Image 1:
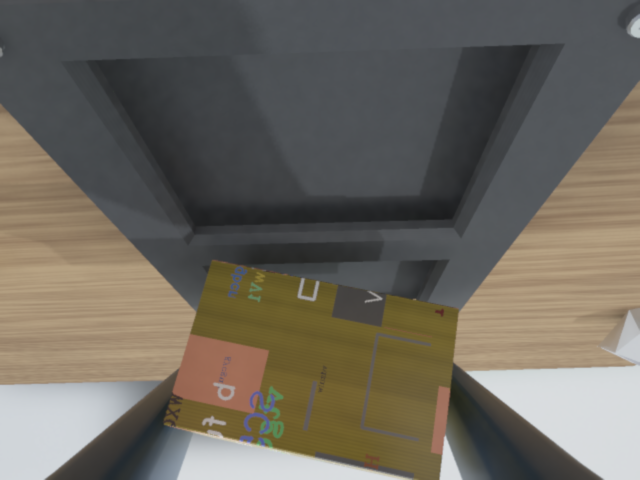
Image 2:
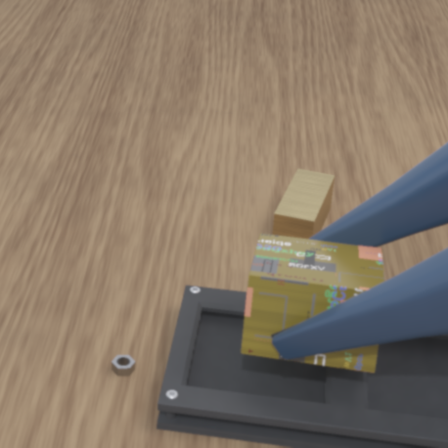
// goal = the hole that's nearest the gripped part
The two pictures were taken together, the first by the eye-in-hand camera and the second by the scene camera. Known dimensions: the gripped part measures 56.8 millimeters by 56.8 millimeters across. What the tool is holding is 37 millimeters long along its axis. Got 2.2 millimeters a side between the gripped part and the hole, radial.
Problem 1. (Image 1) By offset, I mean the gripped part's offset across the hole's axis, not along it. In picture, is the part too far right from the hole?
Yes
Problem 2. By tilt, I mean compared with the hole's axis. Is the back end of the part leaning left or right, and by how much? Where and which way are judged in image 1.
Left, 12.5°
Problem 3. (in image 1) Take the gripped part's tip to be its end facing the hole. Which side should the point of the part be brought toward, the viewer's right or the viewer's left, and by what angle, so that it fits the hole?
The viewer's left, 12.5°
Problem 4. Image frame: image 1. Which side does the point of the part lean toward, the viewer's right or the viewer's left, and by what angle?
The viewer's right, 12.5°
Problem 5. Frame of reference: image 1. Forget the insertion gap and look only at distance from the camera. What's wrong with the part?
Too close to the camera.
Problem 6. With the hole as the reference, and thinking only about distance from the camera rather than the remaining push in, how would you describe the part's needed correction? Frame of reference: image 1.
Further from the camera
